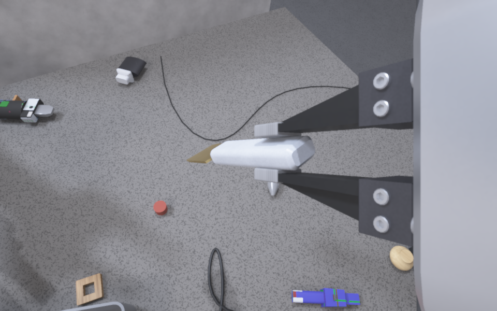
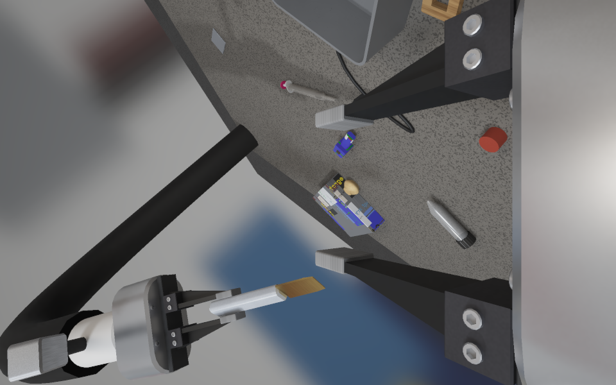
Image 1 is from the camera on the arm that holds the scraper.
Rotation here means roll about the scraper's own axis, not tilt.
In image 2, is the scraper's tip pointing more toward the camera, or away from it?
toward

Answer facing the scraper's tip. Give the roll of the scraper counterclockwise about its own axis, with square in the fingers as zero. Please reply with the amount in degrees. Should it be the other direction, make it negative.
-29
